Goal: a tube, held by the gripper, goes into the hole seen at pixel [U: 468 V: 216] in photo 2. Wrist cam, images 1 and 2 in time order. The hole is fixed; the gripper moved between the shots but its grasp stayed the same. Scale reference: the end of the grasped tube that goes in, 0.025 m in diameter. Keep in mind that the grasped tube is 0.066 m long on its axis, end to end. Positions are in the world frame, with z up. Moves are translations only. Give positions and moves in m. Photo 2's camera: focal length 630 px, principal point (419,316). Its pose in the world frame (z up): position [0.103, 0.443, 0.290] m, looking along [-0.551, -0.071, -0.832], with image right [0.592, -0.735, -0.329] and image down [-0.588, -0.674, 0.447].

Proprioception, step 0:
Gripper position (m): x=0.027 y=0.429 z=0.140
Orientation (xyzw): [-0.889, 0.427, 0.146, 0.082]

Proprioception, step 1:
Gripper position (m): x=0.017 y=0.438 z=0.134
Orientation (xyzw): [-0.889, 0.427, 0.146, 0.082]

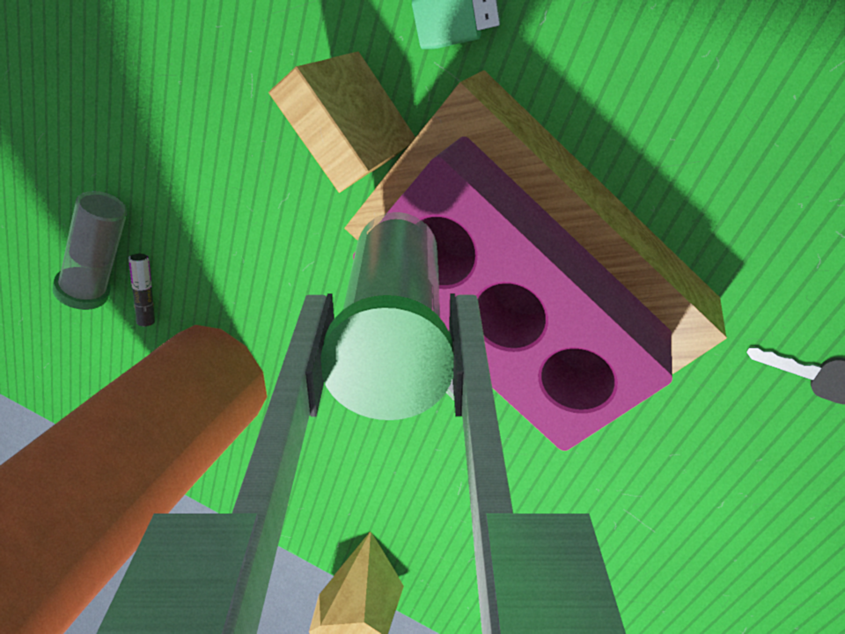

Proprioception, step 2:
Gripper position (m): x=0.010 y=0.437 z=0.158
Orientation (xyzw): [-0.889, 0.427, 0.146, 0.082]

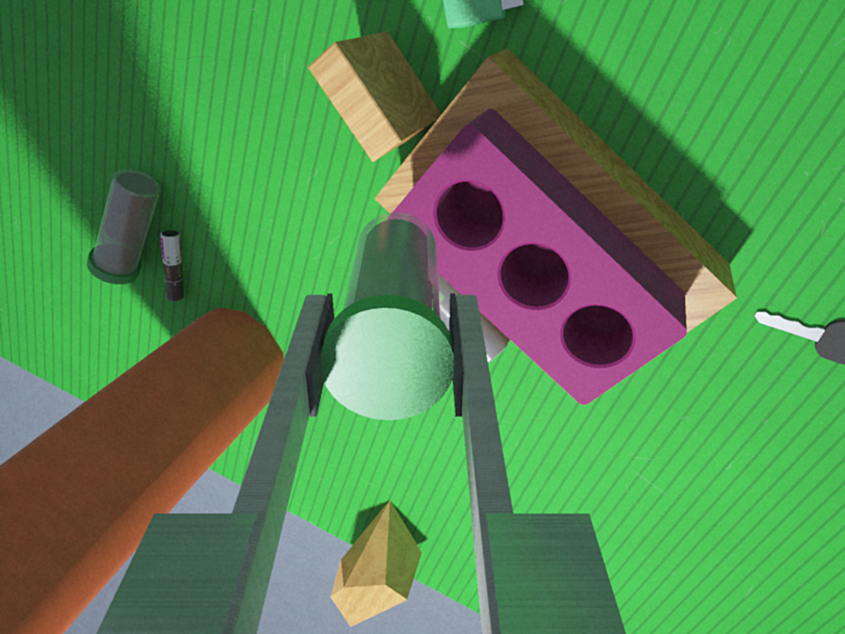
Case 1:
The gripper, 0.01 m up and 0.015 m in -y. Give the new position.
x=0.010 y=0.422 z=0.168
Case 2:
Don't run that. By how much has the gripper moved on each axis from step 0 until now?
x=-0.017 y=0.008 z=0.018
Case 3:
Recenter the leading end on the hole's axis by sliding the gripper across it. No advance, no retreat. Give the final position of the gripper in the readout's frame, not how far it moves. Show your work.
Now at x=0.010 y=0.437 z=0.158
Move by x=0.002 y=-0.010 z=0.000
x: 0.010 + 0.002 = 0.012
y: 0.437 - 0.010 = 0.427
z: 0.158 + 0.000 = 0.158
=> x=0.012 y=0.427 z=0.158
